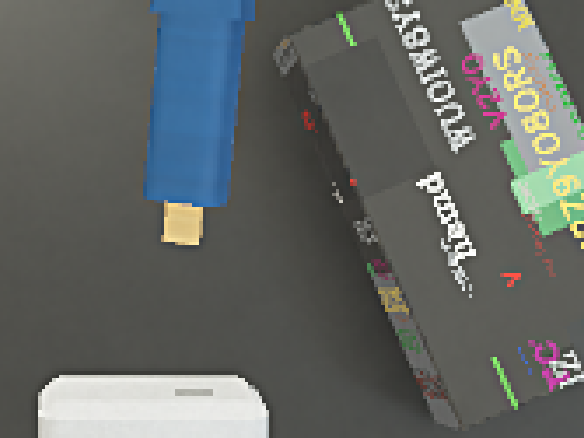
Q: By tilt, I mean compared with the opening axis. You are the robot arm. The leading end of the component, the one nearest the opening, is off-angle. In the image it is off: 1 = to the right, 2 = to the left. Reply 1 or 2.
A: 2
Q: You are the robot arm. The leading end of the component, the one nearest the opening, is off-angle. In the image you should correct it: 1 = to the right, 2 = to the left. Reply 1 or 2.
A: 1
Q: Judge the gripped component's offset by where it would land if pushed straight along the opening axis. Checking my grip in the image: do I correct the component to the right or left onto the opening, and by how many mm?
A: Right, 2 mm
